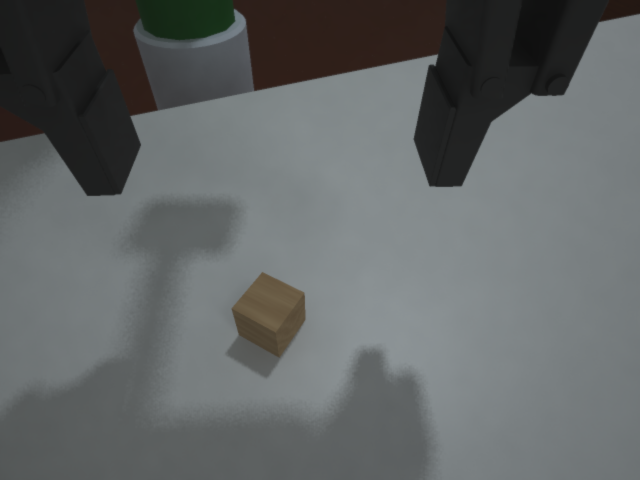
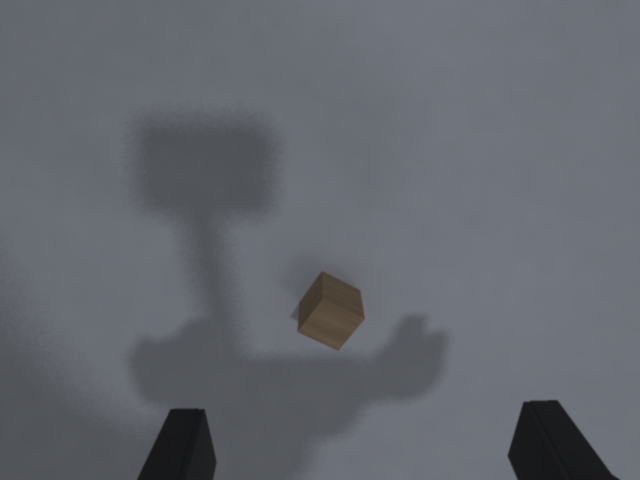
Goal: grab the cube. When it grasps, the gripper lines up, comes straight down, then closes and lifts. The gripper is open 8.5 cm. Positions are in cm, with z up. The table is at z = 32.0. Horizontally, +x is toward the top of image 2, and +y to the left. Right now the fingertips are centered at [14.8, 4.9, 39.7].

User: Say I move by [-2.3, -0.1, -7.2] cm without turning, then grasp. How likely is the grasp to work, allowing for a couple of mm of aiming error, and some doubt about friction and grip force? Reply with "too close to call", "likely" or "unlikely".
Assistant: too close to call

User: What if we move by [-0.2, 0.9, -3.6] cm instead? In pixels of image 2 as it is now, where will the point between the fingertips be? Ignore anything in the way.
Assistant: [327, 348]

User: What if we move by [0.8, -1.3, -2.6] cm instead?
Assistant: [396, 344]
